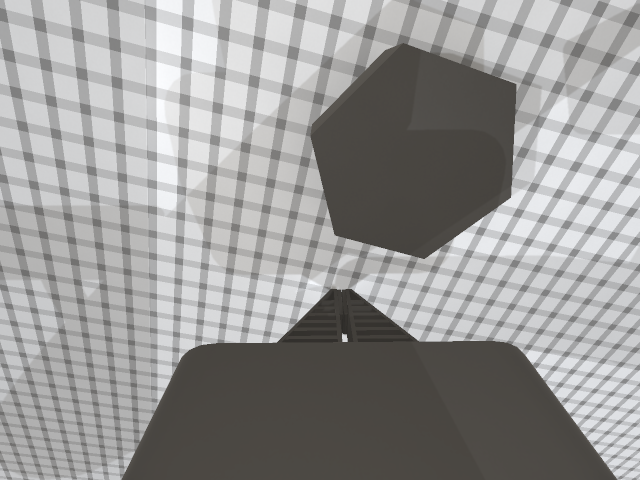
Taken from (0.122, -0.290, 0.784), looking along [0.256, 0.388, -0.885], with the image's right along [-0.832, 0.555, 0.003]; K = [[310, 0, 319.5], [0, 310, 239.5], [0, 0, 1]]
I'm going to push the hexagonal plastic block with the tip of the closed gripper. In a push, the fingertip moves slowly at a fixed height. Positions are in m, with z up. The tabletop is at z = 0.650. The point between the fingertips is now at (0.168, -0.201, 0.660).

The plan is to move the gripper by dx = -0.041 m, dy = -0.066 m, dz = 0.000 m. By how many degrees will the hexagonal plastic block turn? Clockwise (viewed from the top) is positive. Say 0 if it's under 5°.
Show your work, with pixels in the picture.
The push goes from (340, 299) to (340, 138).
In the picture, it goes mostly up.
The center of mass is at (405, 158).
The push's line passes left of the center of mass.
Pushing up, left of the center of mass, turns it clockwise.
Answer: 30

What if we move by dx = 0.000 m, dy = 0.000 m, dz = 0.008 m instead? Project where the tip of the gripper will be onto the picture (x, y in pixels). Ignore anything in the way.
(341, 310)
